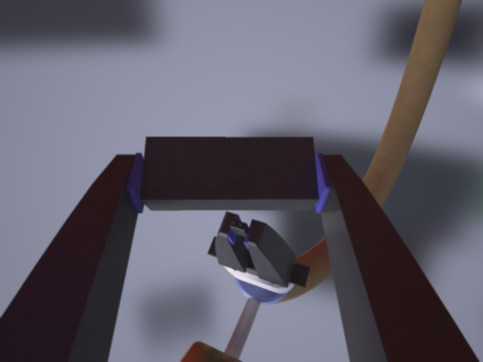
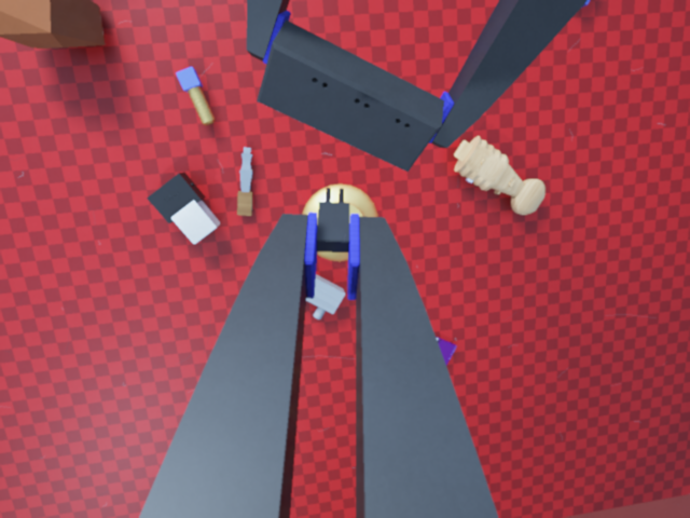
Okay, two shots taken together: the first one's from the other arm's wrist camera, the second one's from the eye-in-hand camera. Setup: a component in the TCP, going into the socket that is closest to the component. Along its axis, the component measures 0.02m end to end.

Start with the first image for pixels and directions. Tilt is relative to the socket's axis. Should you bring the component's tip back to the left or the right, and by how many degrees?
The right, 10°
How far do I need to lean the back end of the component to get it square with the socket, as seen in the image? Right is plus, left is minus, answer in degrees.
-10°
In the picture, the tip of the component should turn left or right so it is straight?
right
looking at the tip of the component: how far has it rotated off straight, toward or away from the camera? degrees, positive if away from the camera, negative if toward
+5°
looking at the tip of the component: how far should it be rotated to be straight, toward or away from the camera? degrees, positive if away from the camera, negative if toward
-5°
